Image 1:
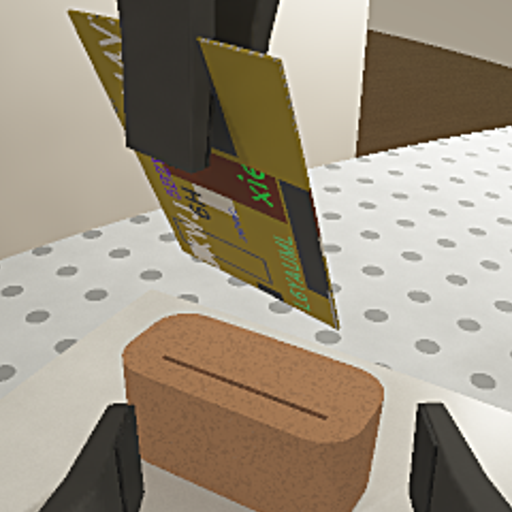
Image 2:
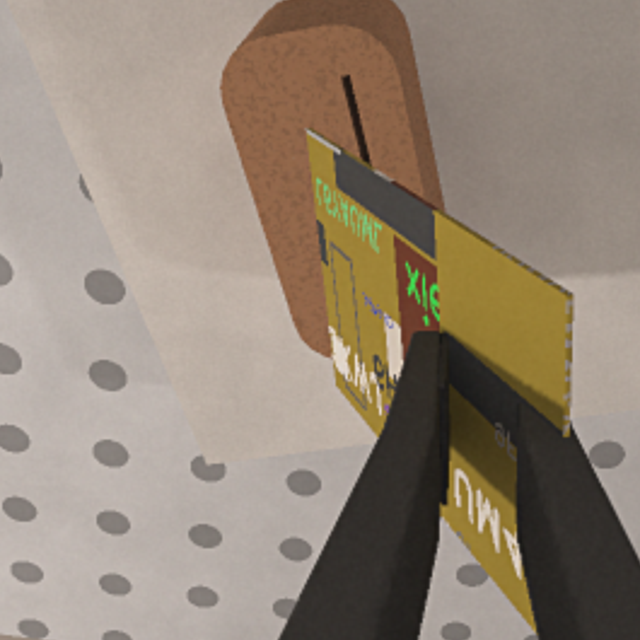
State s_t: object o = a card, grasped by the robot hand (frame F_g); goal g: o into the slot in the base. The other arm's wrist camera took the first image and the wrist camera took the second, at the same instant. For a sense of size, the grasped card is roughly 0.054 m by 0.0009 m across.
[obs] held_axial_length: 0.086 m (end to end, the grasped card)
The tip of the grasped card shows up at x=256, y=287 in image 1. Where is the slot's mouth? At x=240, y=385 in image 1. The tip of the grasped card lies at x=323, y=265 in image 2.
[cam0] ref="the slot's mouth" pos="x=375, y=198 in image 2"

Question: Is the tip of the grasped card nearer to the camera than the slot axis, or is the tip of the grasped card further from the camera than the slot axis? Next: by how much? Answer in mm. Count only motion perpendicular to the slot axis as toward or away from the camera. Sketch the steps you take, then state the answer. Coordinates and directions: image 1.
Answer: Image 1: leading end at x=256, y=287, slot at x=240, y=385
Image 2: leading end at x=323, y=265, slot at x=375, y=198
Let g be the gap along the axis, d the offset away from image 1's camera, and s the offset to the right in image 1
s ≈ 3.8 mm
In image 1 it looks 27.0 mm out along the axis: 0.8 g + 0.61 d - 0.01 s = 27.0
In image 2 it looks -6.9 mm across the axis (right is positive): -0.58 d - 0.81 s = -6.9
Solving: g = 28.8 mm, d = 6.6 mm
Answer: 6.6 mm further
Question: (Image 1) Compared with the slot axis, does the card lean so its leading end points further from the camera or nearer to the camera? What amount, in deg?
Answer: 26 degrees further
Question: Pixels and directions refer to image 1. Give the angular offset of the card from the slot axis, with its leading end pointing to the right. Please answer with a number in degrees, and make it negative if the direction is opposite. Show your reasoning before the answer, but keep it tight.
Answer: Leading end at x=256, y=287
30 mm back along its center line: x=231, y=217
If it were straight, that would be at x=260, y=184
The difference has a component of 27.8 px to the left
At about 4.1 px/mm, that's 27.8 / 4.1 = 6.8 mm
Its tail end leans asin(6.8 / 30) = 13° that way, so its leading end points to the right
Answer: +13
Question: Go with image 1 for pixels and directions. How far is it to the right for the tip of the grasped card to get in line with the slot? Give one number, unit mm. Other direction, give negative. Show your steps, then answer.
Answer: Leading end at x=256, y=287, slot at x=240, y=385
Gap along the axis ≈ 28.9 mm
Pushed straight in, it lands at x=253, y=372
Its miss has a component of 12.9 px to the right
Scale that way ≈ 3.43 px/mm
Offset = 12.9 / 3.43 = 3.8 mm
Answer: -3.8
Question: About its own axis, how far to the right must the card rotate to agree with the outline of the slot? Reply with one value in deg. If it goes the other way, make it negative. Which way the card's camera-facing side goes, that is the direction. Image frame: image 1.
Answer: +9
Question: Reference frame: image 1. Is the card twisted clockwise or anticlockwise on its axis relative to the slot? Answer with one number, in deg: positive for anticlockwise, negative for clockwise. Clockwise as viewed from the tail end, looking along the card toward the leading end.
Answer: -9
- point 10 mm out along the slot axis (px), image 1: x=241, y=357
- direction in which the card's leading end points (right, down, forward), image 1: [0.20, 0.40, 0.90]
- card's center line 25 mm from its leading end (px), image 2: x=372, y=312
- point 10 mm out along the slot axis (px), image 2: x=371, y=218
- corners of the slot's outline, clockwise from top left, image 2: x=341, y=78, x=350, y=77, x=404, y=302, x=396, y=303
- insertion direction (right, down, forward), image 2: [0.02, -0.56, 0.83]
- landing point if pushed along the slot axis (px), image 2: x=341, y=204
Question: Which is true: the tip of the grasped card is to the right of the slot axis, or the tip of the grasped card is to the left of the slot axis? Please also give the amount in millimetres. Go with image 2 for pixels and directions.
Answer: 6.8 mm left
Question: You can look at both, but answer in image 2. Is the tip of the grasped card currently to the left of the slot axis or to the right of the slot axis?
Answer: left
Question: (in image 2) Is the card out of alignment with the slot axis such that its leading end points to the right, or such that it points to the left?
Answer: left
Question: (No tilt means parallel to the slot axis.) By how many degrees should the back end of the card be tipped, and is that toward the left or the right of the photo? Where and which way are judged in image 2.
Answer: 25°, toward the left.
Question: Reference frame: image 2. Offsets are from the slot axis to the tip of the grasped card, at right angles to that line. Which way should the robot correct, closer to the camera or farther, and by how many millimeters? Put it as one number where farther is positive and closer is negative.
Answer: -3.5 mm
